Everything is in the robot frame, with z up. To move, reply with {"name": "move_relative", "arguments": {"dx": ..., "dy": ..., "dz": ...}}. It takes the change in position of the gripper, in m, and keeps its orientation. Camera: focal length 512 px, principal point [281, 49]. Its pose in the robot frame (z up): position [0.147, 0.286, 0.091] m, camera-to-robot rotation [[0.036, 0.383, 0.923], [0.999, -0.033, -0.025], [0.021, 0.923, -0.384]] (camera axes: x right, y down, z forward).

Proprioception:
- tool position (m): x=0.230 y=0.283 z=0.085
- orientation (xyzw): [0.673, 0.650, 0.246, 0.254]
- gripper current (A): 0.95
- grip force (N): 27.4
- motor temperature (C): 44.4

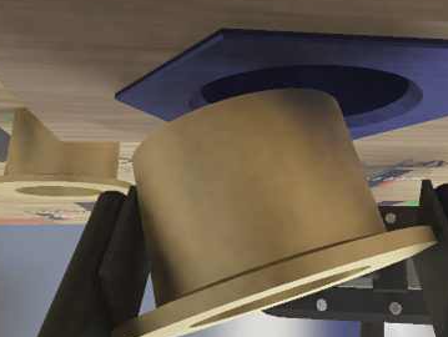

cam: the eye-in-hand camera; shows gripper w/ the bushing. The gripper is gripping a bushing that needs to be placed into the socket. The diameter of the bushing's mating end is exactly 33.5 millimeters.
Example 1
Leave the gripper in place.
{"name": "move_relative", "arguments": {"dx": 0.000, "dy": 0.000, "dz": 0.000}}

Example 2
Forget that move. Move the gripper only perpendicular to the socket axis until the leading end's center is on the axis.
{"name": "move_relative", "arguments": {"dx": 0.005, "dy": 0.011, "dz": 0.000}}
